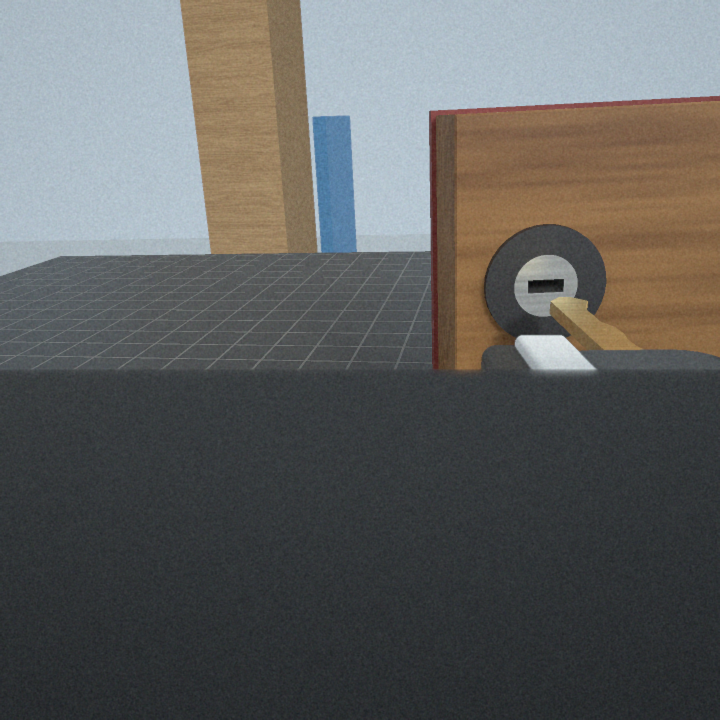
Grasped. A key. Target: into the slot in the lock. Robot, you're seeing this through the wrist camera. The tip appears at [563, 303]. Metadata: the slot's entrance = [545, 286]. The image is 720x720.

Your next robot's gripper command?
Twist the key 3 degrees counterclockwise, as seen from its back end. Then guide it straight in.
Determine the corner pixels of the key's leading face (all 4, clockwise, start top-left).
[558, 296], [569, 296], [568, 309], [557, 309]
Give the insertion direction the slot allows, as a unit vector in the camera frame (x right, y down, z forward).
[0.00, -0.33, 0.94]
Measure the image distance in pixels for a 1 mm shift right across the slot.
4.9
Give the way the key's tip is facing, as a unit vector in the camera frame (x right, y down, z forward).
[-0.02, -0.34, 0.94]
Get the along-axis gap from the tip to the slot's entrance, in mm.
11.9
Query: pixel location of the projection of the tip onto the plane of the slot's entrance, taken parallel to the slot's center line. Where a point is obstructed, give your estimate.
[547, 288]
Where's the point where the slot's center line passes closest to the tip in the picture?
[562, 300]
